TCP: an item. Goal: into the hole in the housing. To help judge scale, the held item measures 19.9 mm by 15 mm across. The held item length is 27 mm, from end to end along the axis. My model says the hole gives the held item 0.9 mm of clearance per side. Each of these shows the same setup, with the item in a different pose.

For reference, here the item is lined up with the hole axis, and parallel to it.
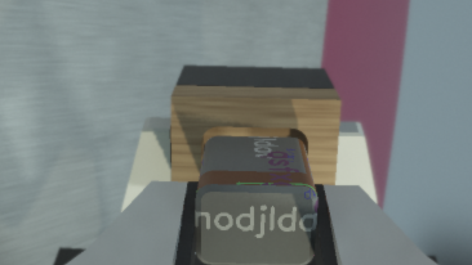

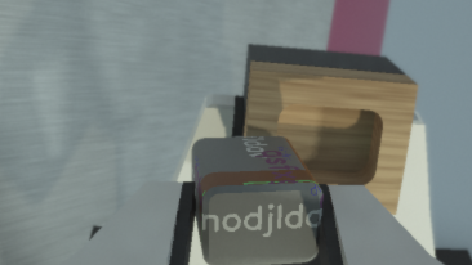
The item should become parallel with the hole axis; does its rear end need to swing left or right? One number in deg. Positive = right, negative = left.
-6.8

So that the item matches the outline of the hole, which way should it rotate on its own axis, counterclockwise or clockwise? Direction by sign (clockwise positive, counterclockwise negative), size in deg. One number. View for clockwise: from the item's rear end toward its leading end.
3.9

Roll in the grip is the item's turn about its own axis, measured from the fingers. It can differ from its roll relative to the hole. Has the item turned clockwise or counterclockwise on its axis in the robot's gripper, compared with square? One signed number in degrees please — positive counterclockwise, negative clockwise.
0.0

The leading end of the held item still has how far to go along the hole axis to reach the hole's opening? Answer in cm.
0.25 cm

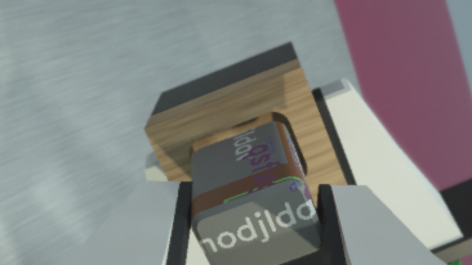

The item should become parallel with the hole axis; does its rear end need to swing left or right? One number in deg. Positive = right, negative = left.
-4.1

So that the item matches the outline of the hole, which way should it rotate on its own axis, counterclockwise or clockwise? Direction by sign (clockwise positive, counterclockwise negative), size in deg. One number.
-1.1

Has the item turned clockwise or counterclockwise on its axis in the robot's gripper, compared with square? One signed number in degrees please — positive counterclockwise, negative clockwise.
22.2

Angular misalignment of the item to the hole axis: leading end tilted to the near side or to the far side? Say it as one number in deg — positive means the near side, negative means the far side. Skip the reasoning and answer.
5.1

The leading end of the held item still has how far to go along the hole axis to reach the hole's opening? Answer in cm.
0.21 cm

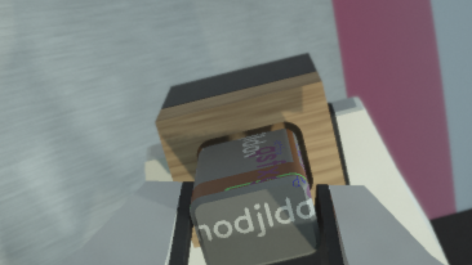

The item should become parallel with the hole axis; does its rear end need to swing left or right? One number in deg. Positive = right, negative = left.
-0.7

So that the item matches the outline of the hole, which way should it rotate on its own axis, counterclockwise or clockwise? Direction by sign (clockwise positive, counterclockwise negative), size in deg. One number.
0.0

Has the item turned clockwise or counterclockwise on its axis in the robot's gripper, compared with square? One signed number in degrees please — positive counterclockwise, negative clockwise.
15.6

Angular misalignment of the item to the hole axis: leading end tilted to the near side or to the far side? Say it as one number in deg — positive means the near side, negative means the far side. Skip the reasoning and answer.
-0.2

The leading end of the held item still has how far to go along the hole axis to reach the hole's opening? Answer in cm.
0.03 cm

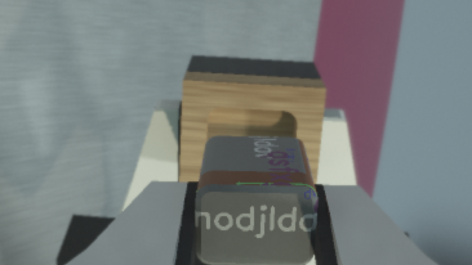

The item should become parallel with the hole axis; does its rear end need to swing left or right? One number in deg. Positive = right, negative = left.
0.1

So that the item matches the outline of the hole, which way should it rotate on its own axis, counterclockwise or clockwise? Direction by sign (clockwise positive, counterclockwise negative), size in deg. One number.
2.1

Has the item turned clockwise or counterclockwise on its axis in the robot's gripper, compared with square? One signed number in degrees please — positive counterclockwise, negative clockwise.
0.0

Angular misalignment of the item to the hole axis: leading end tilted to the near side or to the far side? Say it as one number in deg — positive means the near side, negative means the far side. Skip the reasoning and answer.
-0.4

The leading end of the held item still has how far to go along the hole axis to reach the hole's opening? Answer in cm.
2.70 cm

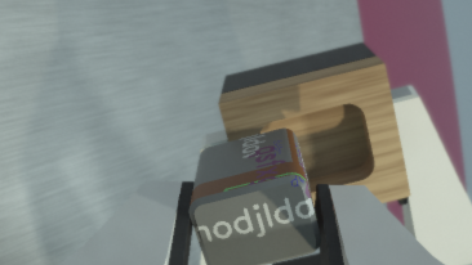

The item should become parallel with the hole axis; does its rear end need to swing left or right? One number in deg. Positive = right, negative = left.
-0.9

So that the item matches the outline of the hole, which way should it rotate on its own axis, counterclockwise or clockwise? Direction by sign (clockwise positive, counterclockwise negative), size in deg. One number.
1.0

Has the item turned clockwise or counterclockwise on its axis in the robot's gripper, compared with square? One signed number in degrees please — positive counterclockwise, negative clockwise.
16.7

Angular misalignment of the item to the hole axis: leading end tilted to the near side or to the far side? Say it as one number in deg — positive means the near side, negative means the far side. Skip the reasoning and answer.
2.1

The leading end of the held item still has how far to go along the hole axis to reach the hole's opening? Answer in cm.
0.12 cm
